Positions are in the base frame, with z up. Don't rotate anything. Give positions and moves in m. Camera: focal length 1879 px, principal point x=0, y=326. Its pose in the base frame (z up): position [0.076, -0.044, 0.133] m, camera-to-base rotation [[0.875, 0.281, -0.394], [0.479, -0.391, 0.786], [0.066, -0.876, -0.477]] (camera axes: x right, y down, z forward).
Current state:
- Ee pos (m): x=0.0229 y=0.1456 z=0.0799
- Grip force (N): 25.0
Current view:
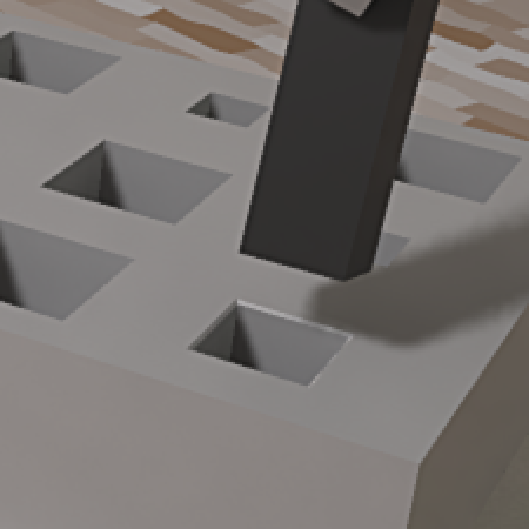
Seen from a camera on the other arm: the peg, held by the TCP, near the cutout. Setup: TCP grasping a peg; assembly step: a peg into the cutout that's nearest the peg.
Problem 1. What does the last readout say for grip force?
25.0 N
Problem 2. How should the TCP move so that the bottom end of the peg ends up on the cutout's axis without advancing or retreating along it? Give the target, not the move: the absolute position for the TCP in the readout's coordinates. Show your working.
Now at x=0.0229 y=0.1456 z=0.0799
Move by x=-0.0014 y=-0.0030 z=0.0000
x: 0.0229 - 0.0014 = 0.0215
y: 0.1456 - 0.0030 = 0.1426
z: 0.0799 + 0.0000 = 0.0799
Final answer: x=0.0215 y=0.1426 z=0.0799
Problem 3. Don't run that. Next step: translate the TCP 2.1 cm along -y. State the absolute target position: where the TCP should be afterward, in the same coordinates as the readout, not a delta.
x=0.0229 y=0.1246 z=0.0799
